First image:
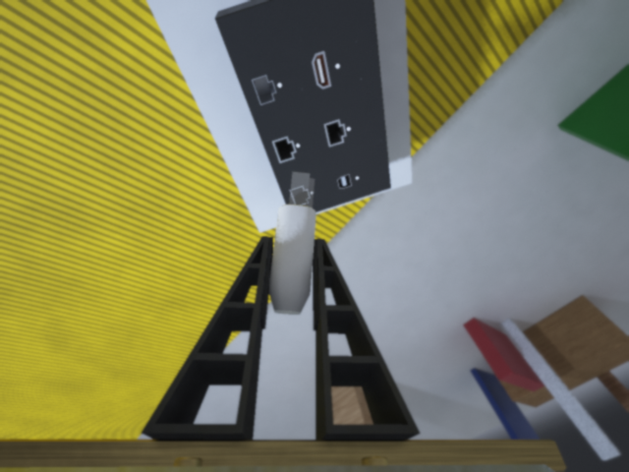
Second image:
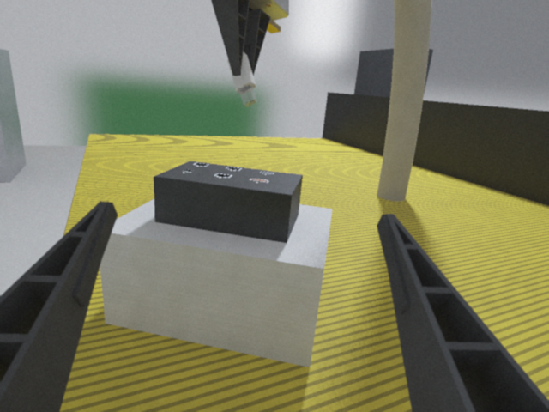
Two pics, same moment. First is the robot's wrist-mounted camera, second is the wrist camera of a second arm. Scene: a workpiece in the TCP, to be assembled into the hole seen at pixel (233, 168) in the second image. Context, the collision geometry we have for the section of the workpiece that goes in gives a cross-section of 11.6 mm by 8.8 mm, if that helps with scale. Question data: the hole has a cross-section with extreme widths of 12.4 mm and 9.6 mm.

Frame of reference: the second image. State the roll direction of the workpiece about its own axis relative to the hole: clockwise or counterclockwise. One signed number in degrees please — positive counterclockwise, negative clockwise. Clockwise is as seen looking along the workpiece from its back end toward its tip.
-18

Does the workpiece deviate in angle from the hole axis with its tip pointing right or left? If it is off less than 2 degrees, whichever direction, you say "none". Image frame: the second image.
Right

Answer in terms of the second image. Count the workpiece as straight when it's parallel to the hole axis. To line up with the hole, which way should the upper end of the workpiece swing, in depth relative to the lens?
Toward the lens

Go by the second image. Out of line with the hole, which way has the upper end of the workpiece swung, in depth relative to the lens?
Away from the lens

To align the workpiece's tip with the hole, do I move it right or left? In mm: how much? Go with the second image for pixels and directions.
12.9 mm left

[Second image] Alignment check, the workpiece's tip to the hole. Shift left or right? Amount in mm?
12.9 mm left

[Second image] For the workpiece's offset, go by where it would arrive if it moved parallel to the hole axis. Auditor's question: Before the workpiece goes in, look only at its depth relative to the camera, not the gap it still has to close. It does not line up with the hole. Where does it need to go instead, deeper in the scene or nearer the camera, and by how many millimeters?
Deeper in the scene, 7.7 mm

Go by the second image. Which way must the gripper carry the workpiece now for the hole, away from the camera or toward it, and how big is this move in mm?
Away from the camera, 7.7 mm.
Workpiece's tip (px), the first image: (300, 179)
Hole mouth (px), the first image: (283, 150)
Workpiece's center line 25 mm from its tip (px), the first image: (294, 239)
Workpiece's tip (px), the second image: (250, 103)
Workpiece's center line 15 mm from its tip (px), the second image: (246, 88)
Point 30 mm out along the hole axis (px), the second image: (235, 137)
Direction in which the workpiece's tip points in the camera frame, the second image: [0.28, 0.95, -0.13]
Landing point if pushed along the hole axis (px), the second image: (246, 171)
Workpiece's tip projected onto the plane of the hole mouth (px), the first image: (282, 124)
